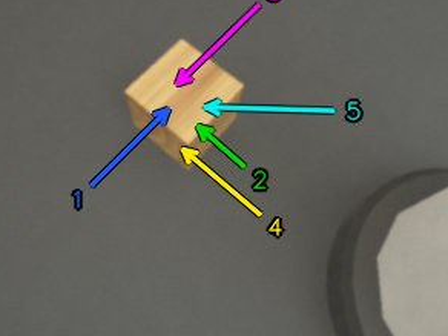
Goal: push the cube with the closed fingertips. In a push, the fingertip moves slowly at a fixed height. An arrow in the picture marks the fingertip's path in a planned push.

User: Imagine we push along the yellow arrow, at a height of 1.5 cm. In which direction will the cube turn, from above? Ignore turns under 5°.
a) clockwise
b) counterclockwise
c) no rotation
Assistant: a
